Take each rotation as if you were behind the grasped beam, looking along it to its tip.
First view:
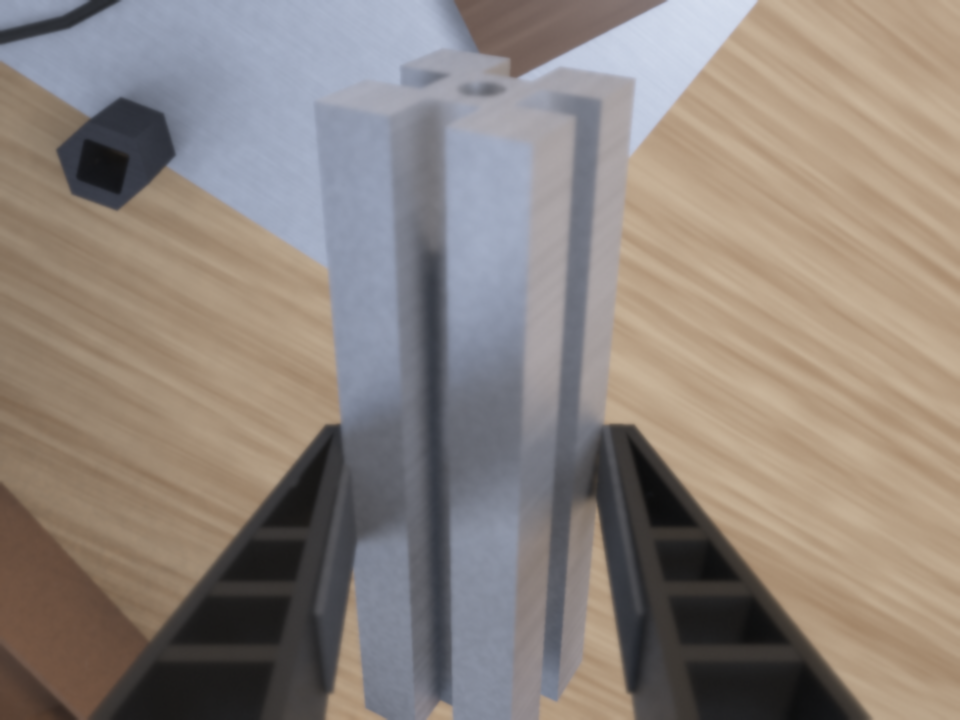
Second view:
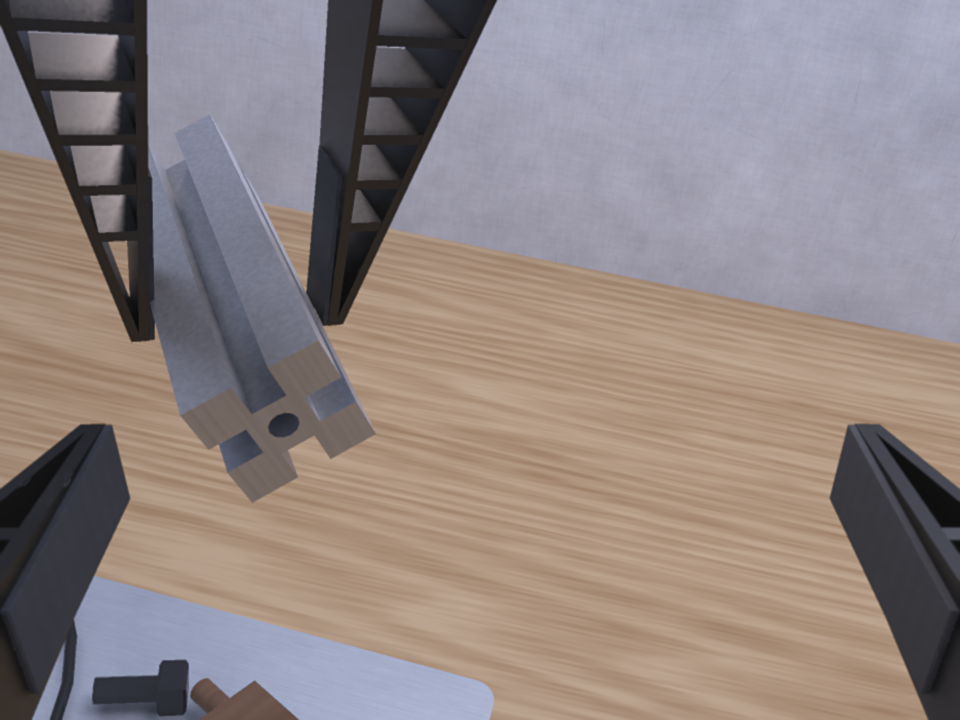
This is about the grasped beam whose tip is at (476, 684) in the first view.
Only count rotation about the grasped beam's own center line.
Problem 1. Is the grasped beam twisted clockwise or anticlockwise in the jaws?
Clockwise
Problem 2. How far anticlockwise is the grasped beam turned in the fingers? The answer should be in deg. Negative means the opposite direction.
-30
